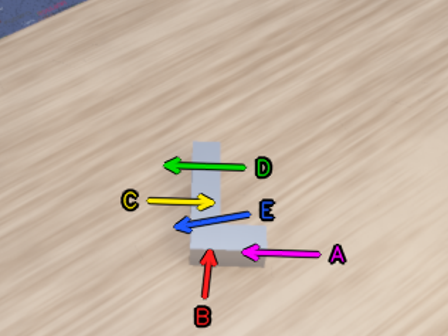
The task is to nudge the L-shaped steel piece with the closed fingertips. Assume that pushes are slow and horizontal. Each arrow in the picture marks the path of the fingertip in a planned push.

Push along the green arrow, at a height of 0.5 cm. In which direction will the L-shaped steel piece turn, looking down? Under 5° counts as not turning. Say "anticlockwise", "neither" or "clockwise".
anticlockwise
